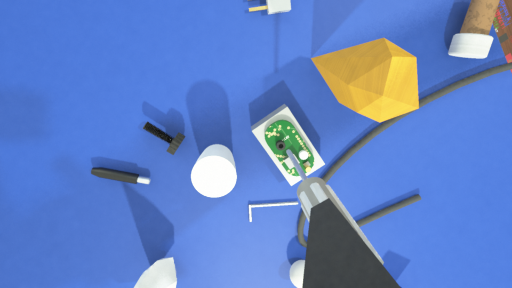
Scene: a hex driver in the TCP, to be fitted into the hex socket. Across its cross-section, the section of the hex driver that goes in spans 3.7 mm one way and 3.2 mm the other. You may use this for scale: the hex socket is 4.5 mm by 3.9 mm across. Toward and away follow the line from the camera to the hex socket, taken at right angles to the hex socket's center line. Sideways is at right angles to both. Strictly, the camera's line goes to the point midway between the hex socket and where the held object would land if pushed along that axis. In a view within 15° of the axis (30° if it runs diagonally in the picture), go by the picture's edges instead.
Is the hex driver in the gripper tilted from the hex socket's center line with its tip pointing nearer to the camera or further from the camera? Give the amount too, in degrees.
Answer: Nearer, 11.3 degrees
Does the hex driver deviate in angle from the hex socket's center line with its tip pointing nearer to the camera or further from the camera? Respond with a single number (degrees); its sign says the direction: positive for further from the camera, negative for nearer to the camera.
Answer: -11.3
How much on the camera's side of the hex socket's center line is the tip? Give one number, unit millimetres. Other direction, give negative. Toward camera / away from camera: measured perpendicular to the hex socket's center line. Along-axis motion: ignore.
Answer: 0.3
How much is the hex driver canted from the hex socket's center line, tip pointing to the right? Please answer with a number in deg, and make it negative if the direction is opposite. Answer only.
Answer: -1.5
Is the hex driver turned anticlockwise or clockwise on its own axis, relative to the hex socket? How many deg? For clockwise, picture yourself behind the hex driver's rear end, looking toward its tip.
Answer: Hard to tell from this view: somewhere between 29.0 degrees clockwise and 26.0 degrees anticlockwise. A closer look or another angle would help.
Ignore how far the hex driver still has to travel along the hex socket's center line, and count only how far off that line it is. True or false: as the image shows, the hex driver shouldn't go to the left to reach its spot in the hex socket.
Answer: False
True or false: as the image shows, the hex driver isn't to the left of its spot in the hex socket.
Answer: True
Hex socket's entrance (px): [280, 146]
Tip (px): [288, 151]
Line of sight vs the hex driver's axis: 32.5 degrees
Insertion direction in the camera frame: [-0.06, -0.29, 0.95]
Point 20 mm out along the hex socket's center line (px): [284, 154]
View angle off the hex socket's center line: 19.6 degrees
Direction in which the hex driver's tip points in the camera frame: [-0.18, -0.44, 0.88]
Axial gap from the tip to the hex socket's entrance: 18.4 mm
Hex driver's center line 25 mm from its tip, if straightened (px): [294, 162]
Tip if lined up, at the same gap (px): [284, 153]
